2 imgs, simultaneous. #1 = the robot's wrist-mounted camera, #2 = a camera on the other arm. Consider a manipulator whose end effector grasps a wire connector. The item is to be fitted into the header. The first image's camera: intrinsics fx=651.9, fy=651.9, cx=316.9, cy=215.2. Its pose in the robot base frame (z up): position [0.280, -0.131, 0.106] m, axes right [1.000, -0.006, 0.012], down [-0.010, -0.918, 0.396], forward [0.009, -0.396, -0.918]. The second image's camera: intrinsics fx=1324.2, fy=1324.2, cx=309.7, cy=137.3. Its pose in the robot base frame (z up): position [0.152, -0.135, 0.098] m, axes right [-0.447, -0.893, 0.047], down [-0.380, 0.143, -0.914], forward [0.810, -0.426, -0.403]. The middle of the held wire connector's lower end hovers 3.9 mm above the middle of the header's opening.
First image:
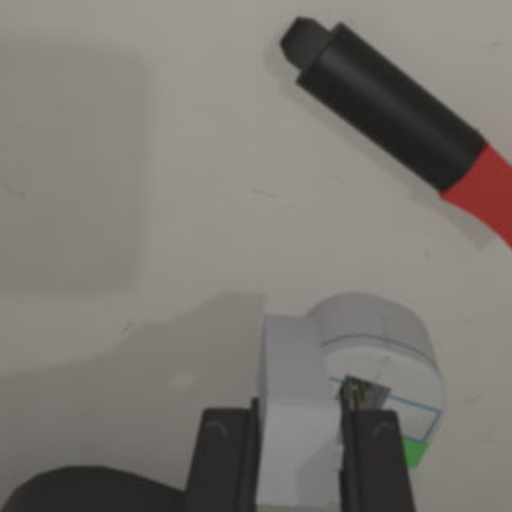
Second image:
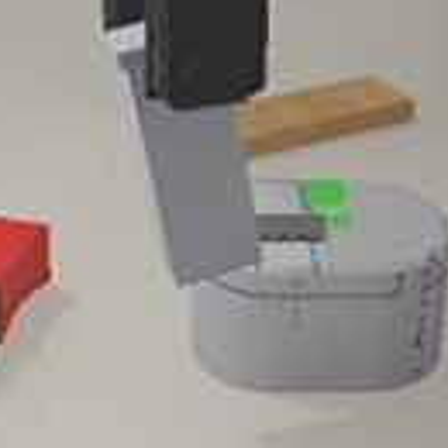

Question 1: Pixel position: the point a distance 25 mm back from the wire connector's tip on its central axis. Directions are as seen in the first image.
[295, 437]
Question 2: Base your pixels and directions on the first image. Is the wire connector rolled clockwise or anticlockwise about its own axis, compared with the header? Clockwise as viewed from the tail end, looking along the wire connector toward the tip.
anticlockwise
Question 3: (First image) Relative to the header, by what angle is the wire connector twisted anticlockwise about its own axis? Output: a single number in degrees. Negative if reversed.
13
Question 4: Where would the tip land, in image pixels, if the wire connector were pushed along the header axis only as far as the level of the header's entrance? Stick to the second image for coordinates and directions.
[212, 292]
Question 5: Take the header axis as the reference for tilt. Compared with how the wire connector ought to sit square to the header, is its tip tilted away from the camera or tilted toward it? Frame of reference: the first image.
Away from the camera
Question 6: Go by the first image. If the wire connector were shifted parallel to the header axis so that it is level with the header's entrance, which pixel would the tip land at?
[286, 332]
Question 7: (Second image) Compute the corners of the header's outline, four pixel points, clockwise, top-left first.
[239, 213], [324, 213], [330, 243], [242, 243]
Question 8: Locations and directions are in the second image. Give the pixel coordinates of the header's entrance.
[284, 228]
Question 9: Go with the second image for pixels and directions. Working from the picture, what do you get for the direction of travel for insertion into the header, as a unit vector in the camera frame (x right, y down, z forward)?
[-0.05, 0.91, 0.40]
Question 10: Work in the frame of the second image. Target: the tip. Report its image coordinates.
[212, 262]
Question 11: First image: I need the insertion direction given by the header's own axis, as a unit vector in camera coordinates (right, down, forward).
[-0.01, -0.40, 0.92]
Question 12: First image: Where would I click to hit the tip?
[285, 347]
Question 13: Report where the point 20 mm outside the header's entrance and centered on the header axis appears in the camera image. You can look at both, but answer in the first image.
[366, 502]
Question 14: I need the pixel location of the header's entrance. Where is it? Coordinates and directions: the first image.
[356, 407]
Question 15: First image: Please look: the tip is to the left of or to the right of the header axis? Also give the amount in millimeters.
left, 11 mm
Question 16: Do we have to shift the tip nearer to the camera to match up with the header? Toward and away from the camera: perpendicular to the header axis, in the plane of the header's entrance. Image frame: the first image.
no
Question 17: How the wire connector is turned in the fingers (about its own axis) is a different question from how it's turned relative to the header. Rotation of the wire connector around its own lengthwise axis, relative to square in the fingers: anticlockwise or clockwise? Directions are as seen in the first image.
clockwise
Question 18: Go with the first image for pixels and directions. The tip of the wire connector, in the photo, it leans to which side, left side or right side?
left
